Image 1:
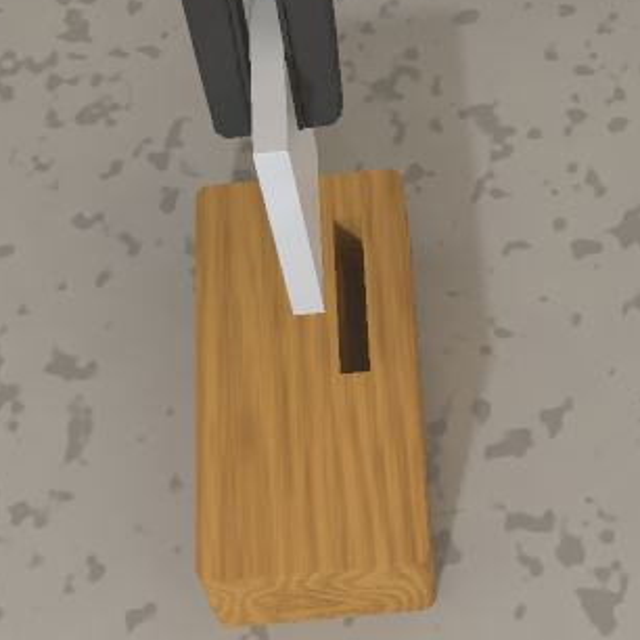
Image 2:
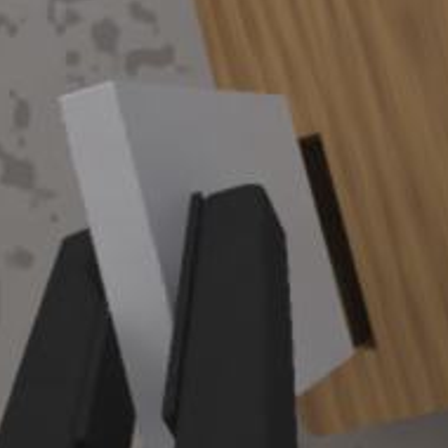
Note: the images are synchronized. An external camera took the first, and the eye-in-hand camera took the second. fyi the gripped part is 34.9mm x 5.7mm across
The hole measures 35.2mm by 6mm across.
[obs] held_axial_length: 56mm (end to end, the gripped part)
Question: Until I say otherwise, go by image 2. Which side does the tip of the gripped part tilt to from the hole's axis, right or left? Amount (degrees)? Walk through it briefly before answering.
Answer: Tip at (299, 228)
50 mm back along its center line: (156, 268)
If it were straight, that would be at (156, 268)
The difference has a component of 0.0 px right
At about 9.9 px/mm, that's 0.0 / 9.9 = 0.0 mm
Its rear end leans asin(0.0 / 50) = 0° that way
So: 0 degrees
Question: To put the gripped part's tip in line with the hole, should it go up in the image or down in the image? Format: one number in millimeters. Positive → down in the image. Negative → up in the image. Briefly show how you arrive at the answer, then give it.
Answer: Tip at (299, 228), hole at (330, 244)
Gap along the axis ≈ 33.5 mm
Pushed straight in, it lands at (357, 211)
Its miss has a component of 33.2 px up in the image
Scale that way ≈ 6.36 px/mm
Offset = 33.2 / 6.36 = 5.2 mm
So: +5.2
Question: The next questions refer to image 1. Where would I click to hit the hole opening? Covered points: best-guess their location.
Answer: (351, 293)
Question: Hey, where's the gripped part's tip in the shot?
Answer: (305, 231)
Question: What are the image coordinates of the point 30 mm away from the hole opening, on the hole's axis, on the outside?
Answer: (336, 219)
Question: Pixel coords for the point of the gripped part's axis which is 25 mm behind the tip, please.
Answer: (290, 161)
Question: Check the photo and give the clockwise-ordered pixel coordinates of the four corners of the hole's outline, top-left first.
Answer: (332, 219), (361, 216), (370, 371), (340, 374)
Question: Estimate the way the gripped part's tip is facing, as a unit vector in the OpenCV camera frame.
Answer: [0.06, 0.58, 0.82]
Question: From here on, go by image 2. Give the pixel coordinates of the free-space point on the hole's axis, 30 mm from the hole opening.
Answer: (275, 264)
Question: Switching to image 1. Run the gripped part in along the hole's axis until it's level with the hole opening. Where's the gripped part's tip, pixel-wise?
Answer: (324, 313)
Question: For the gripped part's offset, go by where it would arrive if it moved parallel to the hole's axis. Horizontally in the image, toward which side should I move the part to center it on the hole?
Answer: The right.
